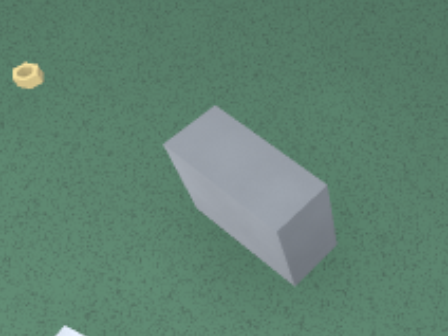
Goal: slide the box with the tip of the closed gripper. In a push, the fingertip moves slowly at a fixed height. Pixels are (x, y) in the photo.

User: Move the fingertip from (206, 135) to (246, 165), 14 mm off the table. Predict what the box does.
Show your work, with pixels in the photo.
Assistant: In the photo, it goes mostly right.
The center of mass is at (255, 197). Projected to the push's height, it's at (260, 211).
The push's line passes above the center of mass.
Pushing right, above the center of mass, turns it clockwise.
Answer: It slides, and turns clockwise by about 20° (seen from above).
